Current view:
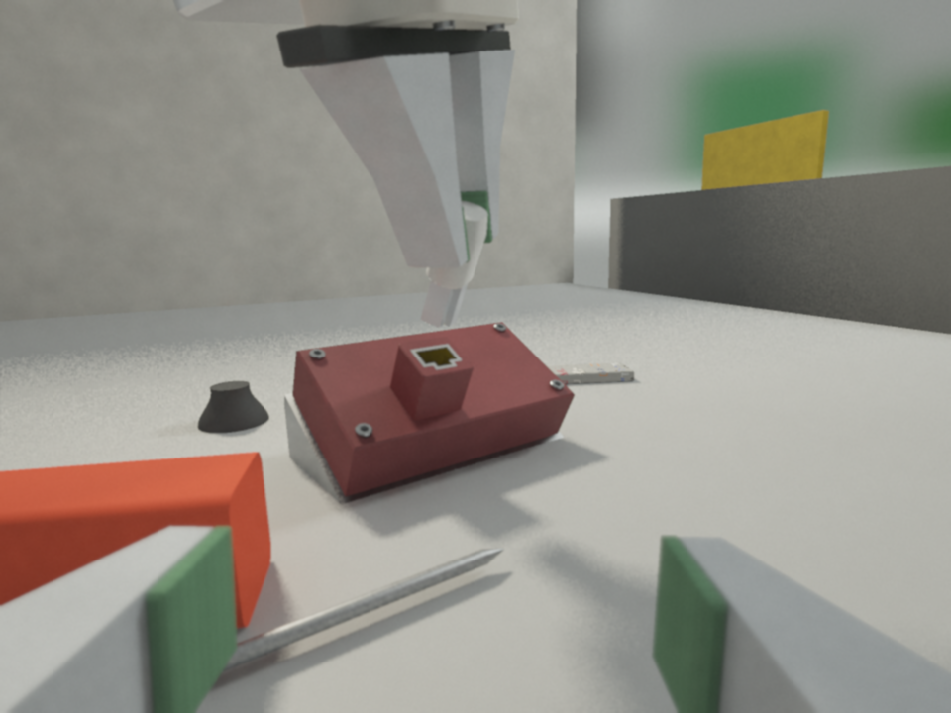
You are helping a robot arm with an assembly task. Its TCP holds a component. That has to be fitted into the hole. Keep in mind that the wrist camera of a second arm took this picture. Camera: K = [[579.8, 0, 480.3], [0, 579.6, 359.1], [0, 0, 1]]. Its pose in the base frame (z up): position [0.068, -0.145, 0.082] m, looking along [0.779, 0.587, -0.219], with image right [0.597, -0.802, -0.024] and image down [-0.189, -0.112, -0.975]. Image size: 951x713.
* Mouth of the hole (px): x=436, y=355
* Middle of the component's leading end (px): x=437, y=317
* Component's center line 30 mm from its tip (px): x=462, y=231
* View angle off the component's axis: 59°
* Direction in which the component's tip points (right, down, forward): [-0.28, 0.78, 0.56]
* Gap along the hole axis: 12.0 mm
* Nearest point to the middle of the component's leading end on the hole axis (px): x=444, y=324
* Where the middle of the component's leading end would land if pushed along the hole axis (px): x=429, y=347

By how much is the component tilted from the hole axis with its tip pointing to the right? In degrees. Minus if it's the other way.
-2

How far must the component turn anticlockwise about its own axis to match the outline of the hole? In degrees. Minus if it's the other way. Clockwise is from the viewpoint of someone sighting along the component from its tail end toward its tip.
-35

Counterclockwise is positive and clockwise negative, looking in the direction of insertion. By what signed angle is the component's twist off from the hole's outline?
+35°

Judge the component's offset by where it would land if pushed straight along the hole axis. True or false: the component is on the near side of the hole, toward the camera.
False

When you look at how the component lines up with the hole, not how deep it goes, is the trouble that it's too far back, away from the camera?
Yes

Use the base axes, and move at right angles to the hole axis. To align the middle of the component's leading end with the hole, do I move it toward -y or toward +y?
-y

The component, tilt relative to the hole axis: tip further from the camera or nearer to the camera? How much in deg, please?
0°

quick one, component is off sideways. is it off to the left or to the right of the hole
to the left

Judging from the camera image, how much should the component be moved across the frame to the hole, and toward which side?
2.6 mm toward the right

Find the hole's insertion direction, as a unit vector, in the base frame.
[0.14, 0.44, -0.89]

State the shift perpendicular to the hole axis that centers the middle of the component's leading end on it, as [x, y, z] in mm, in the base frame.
[-1.2, -3.7, -2.0]

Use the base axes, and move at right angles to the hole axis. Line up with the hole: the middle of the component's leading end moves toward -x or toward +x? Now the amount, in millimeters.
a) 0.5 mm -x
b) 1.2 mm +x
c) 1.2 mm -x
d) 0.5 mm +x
c
